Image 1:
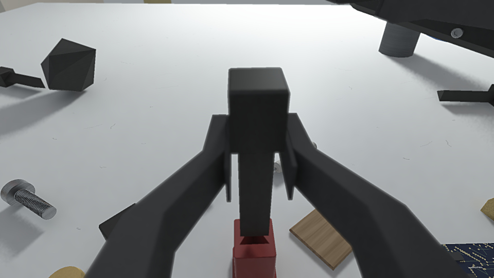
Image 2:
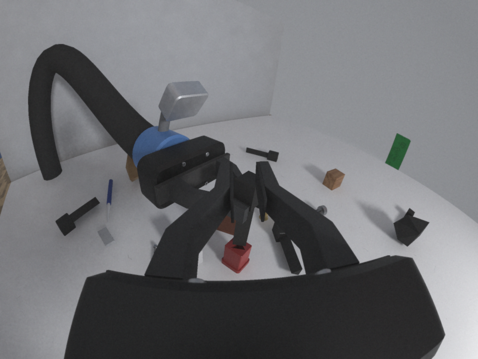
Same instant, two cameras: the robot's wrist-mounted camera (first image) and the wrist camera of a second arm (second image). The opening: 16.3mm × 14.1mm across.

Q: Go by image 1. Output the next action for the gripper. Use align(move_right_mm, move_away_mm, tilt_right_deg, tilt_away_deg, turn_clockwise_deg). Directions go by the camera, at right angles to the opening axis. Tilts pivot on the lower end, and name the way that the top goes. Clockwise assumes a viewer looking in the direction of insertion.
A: align(0.0, -0.3, 0, 0, 0)
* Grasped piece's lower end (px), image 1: [254, 229]
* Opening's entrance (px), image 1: [254, 236]
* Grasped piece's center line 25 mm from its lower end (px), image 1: [254, 197]
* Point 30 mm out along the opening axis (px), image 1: [254, 199]
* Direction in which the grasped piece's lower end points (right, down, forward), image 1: [0.00, 0.80, 0.60]
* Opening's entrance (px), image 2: [238, 245]
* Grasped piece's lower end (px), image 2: [239, 242]
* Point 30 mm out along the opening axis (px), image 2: [241, 228]
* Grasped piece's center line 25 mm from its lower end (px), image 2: [242, 227]
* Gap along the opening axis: 6.4 mm
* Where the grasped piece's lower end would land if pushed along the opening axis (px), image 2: [238, 245]
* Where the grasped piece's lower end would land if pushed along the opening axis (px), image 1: [253, 236]
